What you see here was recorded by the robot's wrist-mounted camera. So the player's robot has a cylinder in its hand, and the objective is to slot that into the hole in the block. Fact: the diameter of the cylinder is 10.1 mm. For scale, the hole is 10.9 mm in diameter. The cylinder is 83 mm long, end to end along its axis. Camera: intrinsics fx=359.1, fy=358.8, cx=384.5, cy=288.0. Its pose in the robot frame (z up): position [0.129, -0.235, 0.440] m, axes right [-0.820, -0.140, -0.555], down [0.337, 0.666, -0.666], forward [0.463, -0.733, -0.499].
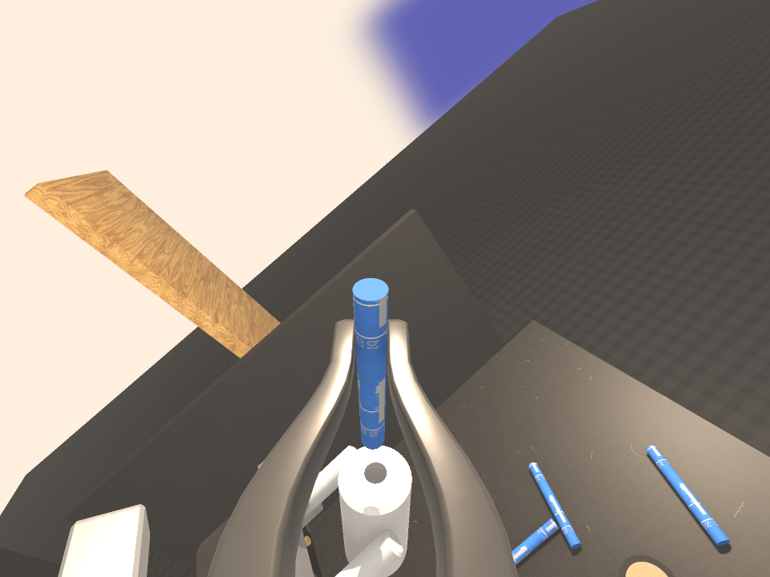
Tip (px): [372, 438]
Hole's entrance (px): [375, 472]
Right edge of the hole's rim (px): [387, 472]
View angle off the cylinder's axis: 27.7°
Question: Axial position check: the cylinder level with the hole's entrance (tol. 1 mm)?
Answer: No
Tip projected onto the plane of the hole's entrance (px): [373, 476]
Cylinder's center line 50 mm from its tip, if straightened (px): [371, 346]
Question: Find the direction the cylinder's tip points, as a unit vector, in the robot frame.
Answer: [0.57, 0.05, -0.82]
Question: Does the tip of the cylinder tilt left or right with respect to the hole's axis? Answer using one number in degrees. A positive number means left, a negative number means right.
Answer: 0.1
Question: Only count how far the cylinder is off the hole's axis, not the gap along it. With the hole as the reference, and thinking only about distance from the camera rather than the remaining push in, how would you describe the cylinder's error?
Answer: Closer to the camera than the target
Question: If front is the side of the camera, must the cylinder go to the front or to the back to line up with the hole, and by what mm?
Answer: To the back, 2 mm.
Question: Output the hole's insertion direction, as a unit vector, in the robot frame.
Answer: [0.53, 0.21, -0.82]
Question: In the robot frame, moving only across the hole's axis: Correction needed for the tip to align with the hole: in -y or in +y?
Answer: -y
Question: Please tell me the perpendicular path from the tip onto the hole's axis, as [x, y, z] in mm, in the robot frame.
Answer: [-0.3, -1.8, -0.7]
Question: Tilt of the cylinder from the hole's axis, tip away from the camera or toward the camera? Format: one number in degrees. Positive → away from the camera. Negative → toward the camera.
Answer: 9.7
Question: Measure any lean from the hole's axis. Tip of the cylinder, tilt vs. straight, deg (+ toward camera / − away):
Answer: -9.7°
